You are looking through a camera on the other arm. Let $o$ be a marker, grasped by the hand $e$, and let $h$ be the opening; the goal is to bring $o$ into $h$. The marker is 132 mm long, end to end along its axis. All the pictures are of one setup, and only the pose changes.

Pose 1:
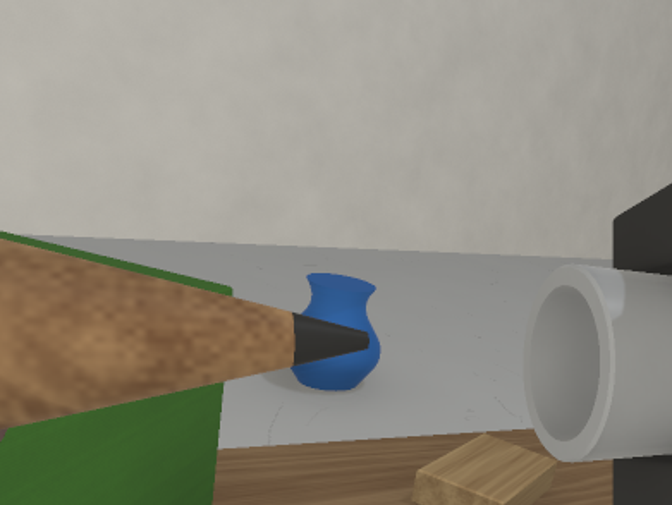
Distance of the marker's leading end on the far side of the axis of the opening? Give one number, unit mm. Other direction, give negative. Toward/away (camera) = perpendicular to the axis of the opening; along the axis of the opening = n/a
-4.0

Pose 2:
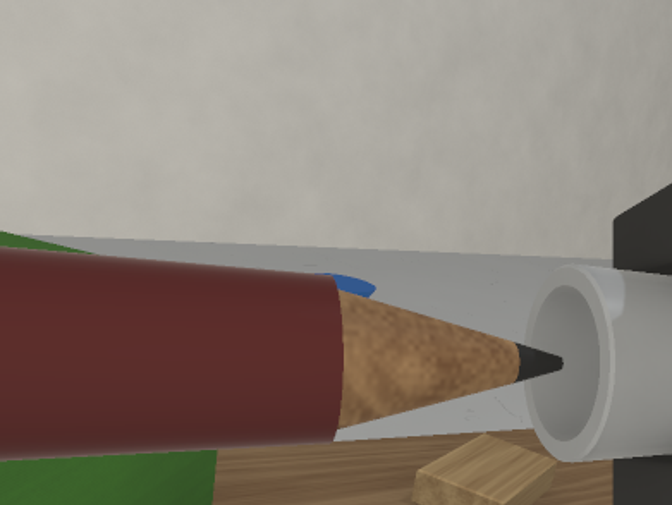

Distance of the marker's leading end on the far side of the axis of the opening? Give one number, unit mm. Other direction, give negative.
0.0

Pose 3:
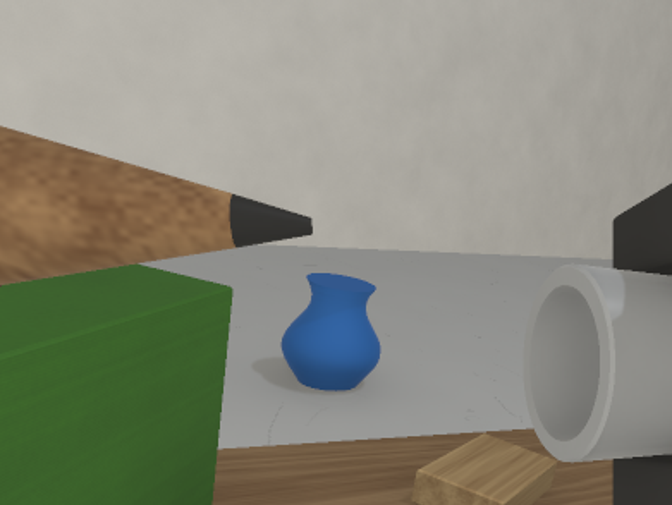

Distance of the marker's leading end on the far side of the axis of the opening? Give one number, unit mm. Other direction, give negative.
+2.5

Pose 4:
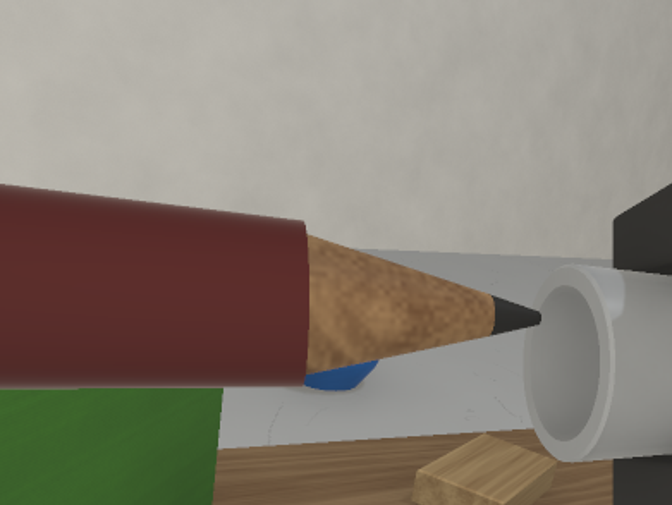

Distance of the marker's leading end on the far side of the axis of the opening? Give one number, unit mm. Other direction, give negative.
+2.2

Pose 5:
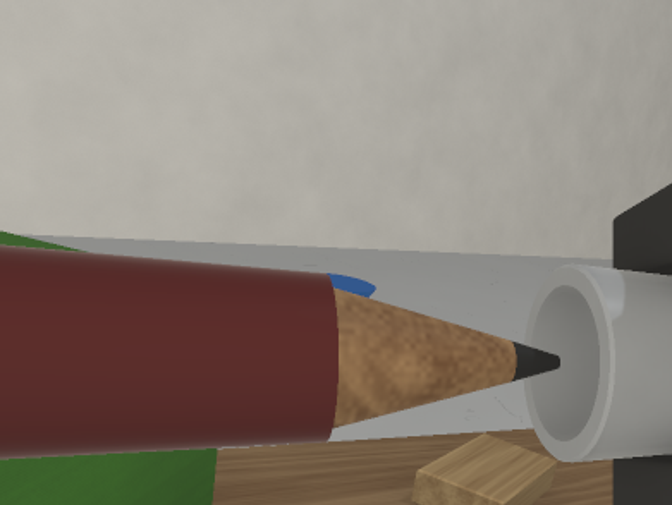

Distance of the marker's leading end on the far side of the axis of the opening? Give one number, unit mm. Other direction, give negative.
0.0
